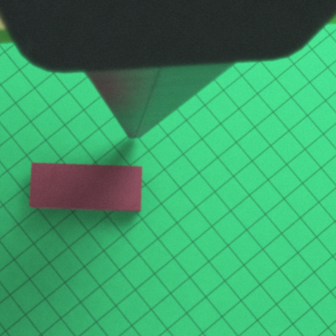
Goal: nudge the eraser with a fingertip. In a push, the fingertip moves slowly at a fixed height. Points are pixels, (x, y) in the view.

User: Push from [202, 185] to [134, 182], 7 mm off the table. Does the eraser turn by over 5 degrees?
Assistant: No.
